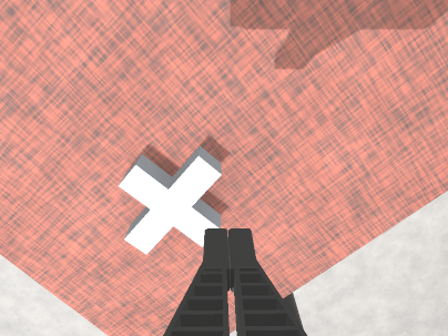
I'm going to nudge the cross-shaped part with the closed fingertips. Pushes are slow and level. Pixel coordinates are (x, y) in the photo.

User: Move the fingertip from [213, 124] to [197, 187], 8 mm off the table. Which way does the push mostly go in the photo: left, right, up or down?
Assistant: down

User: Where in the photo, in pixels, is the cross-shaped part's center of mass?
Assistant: [172, 201]

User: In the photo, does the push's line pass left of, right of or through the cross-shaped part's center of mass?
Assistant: Right of it

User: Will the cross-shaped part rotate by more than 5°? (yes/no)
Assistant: yes
